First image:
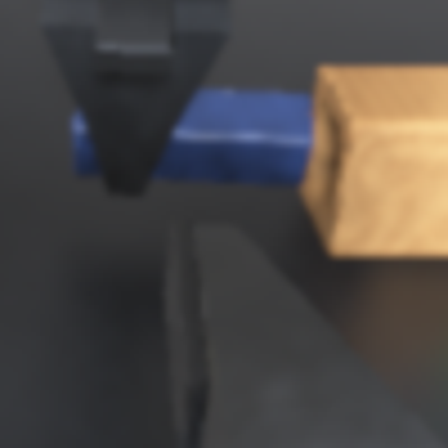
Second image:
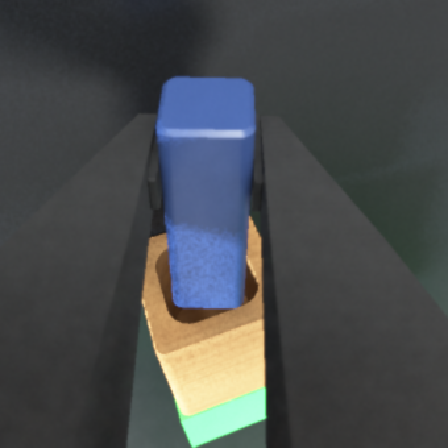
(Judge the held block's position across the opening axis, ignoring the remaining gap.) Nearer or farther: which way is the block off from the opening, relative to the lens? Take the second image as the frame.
Nearer

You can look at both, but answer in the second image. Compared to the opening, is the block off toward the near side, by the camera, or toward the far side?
Toward the near side, 5 mm.

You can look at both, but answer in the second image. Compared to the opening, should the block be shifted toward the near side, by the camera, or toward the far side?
Toward the far side, 5 mm.

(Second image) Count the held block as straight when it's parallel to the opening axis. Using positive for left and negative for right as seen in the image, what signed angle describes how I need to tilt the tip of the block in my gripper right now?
-7°

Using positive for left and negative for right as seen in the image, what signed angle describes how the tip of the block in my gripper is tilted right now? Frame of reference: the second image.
7°

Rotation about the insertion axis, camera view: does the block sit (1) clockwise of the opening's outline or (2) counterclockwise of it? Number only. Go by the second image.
1

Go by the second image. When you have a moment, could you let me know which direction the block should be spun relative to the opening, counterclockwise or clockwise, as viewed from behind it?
Counterclockwise

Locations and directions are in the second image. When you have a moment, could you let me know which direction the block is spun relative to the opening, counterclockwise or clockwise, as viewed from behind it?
Clockwise
